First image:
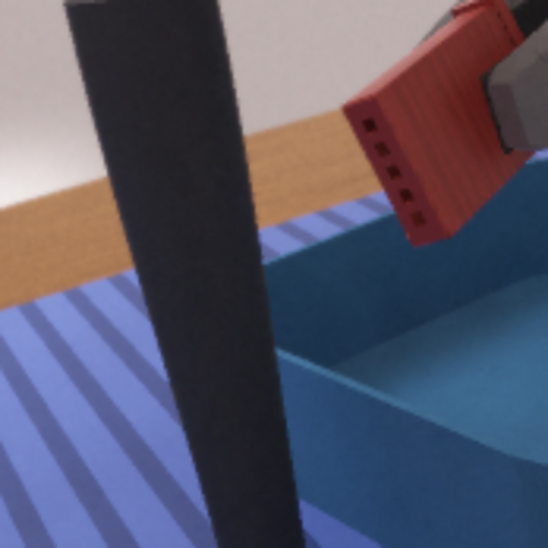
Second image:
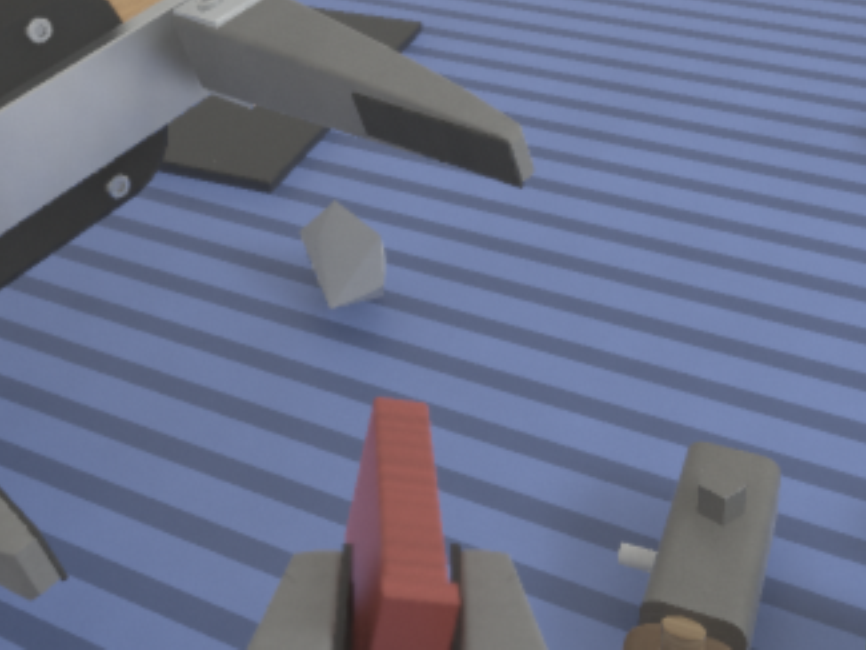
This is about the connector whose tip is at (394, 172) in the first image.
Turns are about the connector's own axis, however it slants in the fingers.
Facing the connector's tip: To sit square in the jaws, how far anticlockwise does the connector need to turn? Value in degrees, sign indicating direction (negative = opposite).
-11
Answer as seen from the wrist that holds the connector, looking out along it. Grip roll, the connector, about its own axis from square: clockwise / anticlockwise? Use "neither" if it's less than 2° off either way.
clockwise
